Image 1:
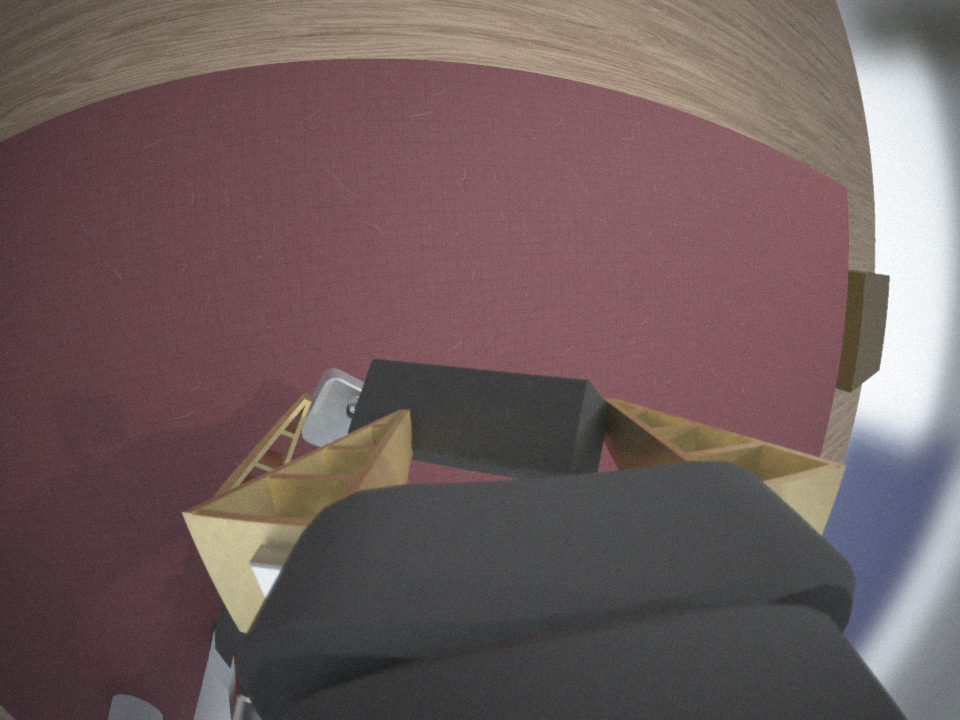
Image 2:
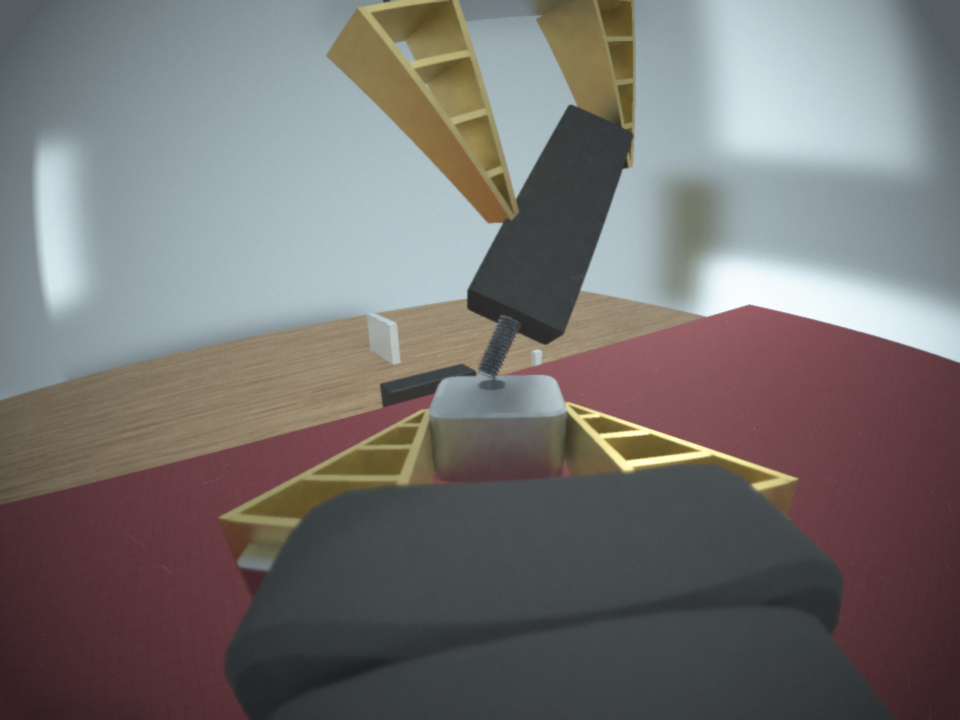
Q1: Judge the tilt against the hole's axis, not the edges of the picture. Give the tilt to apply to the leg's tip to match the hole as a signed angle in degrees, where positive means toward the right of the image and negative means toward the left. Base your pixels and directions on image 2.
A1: +26°

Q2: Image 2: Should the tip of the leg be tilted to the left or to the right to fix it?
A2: The tip should be tilted to the right.

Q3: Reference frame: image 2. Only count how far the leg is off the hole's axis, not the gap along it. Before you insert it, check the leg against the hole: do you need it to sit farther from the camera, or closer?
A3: Closer

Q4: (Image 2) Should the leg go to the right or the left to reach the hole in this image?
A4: The right

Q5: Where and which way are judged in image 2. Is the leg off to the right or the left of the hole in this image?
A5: The left

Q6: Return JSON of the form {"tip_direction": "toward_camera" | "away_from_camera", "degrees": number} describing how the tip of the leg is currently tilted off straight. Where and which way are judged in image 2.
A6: {"tip_direction": "toward_camera", "degrees": 23}
